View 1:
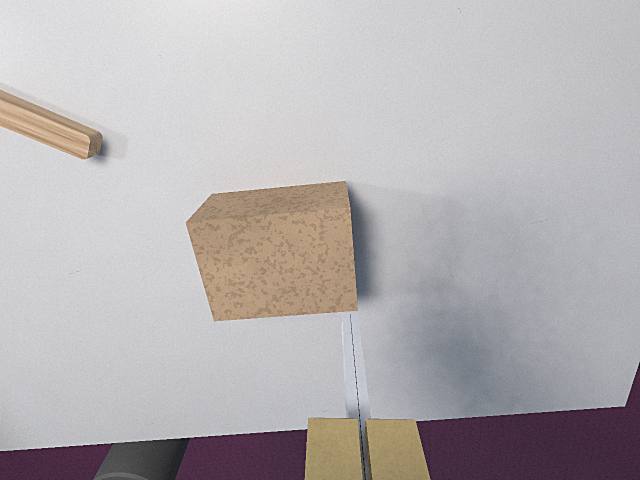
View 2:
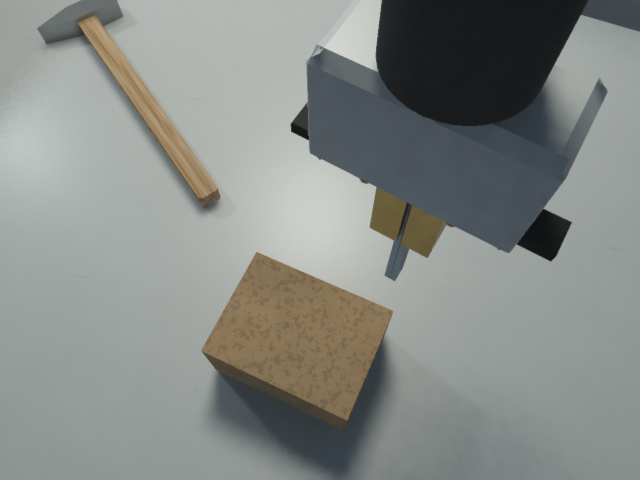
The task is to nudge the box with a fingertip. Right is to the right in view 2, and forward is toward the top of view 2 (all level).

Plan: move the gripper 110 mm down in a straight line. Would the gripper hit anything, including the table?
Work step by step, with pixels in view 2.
Path of the gripper's tip: [393, 271] to [375, 331]
Height above the table: 151 mm to 41 mm
After 94 mm, a finger hits the box at [377, 331].
Answer: Yes
